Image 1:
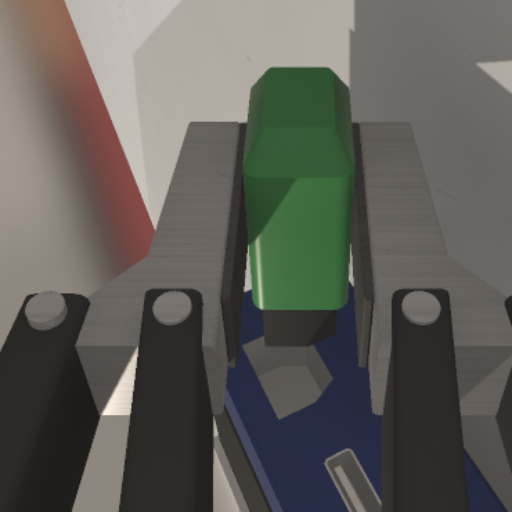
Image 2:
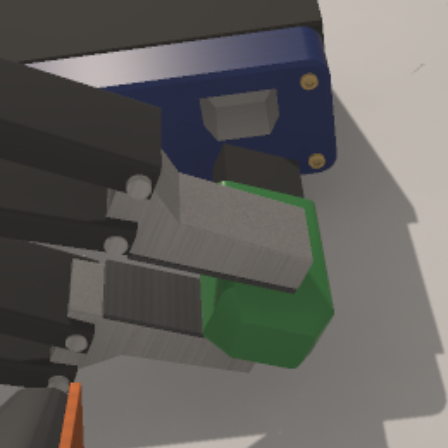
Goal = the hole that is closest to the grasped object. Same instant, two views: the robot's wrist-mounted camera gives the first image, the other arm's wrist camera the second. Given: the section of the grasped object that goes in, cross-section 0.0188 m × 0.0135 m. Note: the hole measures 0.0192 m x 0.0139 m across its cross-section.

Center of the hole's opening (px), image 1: (289, 367)
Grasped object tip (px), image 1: (301, 306)
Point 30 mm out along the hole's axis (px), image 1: (281, 278)
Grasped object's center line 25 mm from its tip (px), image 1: (300, 219)
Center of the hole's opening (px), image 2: (240, 116)
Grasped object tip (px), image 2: (251, 172)
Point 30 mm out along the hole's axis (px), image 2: (249, 193)
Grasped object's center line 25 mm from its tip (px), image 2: (259, 247)
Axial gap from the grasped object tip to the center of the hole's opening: 17.6 mm
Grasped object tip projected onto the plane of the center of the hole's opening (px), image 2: (246, 128)
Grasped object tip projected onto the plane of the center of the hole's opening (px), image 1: (304, 355)
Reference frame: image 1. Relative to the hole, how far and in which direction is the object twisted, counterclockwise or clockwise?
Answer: It's twisted 27° clockwise.
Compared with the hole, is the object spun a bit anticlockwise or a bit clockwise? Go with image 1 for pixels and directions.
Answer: clockwise
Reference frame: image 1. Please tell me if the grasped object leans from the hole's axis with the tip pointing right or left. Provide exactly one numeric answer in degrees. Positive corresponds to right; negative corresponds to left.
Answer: -2
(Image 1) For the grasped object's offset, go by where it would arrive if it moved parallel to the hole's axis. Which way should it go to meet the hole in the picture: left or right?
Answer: Left
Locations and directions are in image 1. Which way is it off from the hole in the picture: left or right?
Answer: Right
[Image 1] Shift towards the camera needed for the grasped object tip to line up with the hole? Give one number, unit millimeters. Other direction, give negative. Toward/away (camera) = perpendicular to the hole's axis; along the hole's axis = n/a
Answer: 2.4
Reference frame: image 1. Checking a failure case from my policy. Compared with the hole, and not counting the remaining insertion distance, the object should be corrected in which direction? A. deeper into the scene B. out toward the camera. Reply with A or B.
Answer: B
